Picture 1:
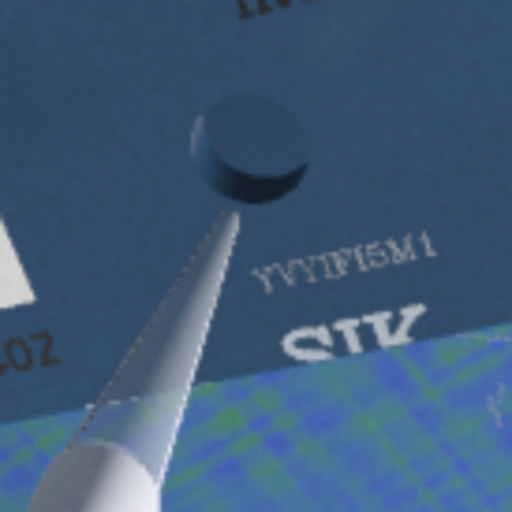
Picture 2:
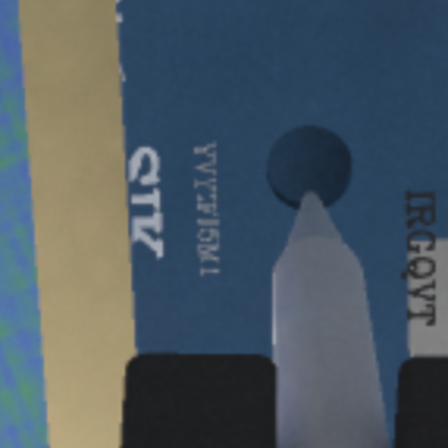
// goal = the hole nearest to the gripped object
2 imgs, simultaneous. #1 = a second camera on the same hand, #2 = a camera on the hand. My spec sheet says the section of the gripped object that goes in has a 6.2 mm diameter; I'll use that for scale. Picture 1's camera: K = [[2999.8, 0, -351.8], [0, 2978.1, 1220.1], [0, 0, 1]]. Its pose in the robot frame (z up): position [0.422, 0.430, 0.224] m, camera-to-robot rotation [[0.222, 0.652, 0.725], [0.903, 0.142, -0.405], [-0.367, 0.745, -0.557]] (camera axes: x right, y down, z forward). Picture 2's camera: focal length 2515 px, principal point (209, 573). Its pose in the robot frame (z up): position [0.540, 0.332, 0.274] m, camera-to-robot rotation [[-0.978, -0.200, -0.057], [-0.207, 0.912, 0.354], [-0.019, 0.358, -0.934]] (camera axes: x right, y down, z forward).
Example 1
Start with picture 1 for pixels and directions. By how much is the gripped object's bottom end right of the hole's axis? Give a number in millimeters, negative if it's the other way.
1
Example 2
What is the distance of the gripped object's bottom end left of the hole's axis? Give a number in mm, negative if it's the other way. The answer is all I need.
-1
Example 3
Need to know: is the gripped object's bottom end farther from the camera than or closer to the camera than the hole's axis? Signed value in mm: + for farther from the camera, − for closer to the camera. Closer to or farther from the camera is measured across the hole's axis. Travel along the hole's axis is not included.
-1
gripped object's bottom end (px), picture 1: (229, 218)
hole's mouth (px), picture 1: (249, 149)
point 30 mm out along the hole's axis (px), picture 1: (119, 426)
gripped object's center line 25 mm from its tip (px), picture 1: (118, 457)
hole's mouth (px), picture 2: (309, 168)
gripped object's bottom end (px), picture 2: (310, 198)
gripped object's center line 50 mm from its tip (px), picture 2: (324, 359)
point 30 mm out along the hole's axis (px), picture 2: (316, 248)
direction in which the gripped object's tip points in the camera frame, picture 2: [0.02, -0.36, 0.93]
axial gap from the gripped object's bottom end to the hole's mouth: 8 mm
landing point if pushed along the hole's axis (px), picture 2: (309, 178)
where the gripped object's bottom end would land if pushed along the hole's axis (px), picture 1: (263, 147)
